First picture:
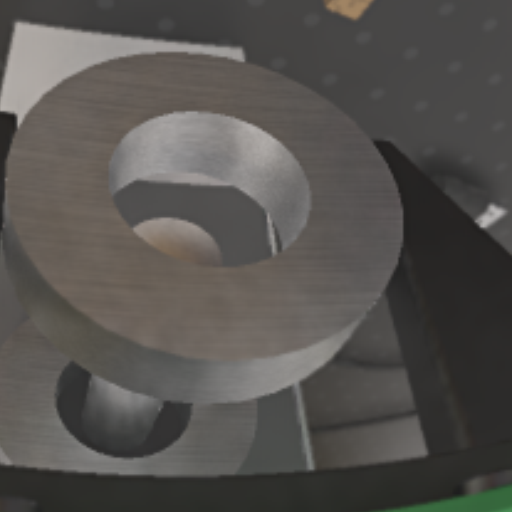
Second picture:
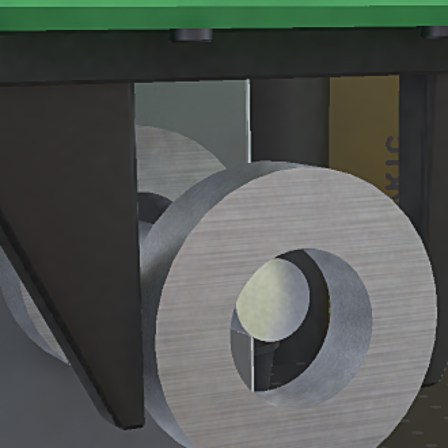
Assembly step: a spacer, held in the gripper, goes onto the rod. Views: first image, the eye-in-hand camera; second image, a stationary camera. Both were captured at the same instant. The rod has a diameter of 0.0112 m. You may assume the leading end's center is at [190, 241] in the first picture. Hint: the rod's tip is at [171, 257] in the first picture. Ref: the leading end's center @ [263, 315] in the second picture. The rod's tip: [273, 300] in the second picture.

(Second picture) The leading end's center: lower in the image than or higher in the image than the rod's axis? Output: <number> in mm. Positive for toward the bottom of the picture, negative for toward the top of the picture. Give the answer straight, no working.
2
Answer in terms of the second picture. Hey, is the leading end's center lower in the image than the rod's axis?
Yes
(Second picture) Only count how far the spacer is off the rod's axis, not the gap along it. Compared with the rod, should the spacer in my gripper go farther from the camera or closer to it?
It should go farther from the camera.
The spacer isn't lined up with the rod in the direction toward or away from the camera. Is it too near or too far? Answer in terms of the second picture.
Too near
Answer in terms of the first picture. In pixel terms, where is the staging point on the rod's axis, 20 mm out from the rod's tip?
[206, 144]
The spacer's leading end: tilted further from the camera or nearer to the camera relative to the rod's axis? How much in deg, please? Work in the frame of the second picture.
Further, 1 degree
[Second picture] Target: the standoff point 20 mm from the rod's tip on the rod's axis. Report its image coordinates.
[350, 325]
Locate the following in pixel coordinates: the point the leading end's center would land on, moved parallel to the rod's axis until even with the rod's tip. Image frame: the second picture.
[260, 314]
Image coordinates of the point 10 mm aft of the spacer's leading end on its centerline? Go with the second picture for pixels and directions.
[299, 328]
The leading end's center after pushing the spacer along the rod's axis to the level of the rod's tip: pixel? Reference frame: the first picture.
[189, 245]
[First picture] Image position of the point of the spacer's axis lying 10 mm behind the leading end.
[209, 189]
